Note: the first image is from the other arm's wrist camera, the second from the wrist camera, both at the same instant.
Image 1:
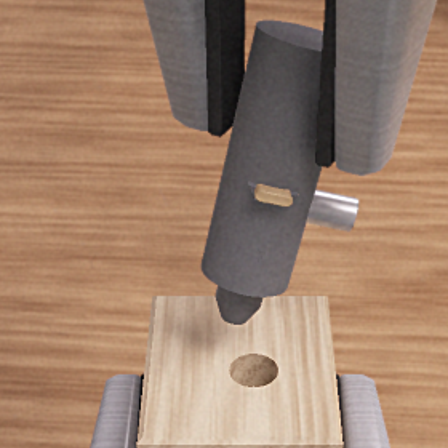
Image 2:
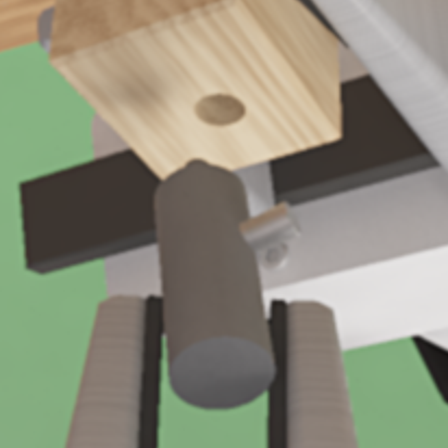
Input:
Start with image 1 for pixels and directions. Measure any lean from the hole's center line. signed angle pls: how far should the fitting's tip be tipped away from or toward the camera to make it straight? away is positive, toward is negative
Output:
+12°
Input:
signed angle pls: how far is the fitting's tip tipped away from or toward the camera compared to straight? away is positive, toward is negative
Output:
-12°
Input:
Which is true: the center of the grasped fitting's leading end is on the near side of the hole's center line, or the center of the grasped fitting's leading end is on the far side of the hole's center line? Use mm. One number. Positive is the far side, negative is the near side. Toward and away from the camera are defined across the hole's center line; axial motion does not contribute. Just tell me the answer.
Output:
1
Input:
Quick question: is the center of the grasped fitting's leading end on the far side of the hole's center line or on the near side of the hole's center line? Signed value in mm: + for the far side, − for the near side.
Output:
1
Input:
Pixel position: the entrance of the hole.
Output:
[253, 370]
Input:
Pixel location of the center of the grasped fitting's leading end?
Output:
[233, 318]
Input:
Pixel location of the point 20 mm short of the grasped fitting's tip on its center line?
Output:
[274, 158]
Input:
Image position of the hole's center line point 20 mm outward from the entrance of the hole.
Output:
[255, 237]
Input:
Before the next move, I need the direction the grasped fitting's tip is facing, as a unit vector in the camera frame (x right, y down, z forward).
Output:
[-0.23, 0.82, 0.53]
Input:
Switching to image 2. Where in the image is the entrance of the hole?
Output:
[219, 110]
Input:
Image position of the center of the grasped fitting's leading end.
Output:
[197, 168]
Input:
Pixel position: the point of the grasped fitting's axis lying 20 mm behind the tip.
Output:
[211, 285]
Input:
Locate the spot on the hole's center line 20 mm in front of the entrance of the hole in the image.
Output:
[216, 253]
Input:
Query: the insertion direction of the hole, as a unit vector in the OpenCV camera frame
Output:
[0.02, -0.88, 0.47]
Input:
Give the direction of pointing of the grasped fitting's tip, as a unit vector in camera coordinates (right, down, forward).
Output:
[-0.09, -0.71, 0.70]
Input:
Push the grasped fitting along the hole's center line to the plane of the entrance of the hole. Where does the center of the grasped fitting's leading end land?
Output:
[199, 113]
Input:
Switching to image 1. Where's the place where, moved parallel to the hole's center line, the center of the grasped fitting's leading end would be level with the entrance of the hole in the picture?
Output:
[233, 367]
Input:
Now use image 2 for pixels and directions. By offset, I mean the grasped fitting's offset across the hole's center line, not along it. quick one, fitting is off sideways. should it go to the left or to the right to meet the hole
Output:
to the right
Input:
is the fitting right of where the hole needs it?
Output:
no
